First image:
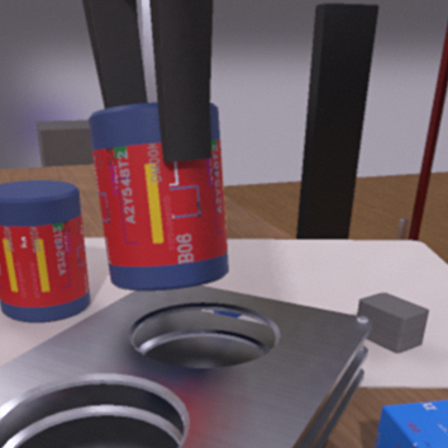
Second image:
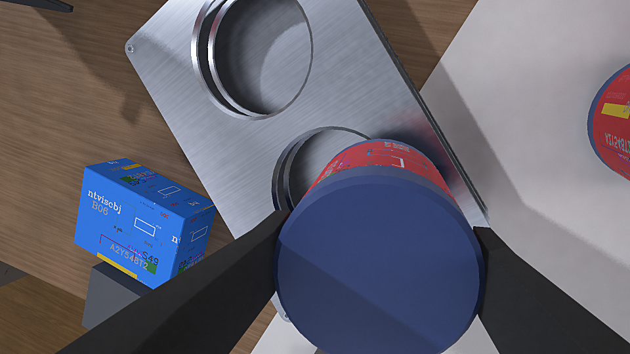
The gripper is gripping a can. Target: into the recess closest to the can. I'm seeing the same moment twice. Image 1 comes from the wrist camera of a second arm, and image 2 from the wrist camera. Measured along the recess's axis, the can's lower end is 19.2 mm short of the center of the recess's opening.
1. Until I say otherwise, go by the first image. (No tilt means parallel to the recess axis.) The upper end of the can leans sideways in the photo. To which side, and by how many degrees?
Left, 4°

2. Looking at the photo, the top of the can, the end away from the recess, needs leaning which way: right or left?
right

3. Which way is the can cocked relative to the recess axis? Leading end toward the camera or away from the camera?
Toward

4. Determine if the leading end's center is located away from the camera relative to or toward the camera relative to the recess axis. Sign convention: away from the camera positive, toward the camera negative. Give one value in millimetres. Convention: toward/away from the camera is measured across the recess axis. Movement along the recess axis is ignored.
24.3

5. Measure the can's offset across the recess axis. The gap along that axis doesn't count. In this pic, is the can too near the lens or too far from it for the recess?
Too far

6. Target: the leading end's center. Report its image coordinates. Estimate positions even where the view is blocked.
[170, 278]

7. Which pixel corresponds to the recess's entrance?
[204, 331]

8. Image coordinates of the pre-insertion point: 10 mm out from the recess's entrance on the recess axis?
[204, 313]

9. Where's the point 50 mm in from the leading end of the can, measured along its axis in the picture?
[160, 178]

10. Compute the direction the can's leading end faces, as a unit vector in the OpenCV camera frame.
[0.08, 0.94, 0.33]

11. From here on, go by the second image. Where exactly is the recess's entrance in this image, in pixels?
[333, 195]

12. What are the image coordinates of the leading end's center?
[379, 202]

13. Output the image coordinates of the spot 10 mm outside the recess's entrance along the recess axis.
[327, 199]

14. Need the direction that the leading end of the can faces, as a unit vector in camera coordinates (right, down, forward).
[0.17, -0.22, 0.96]

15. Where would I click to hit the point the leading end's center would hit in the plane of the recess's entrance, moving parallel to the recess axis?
[386, 192]

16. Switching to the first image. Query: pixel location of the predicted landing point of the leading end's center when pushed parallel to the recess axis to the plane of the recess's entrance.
[171, 312]
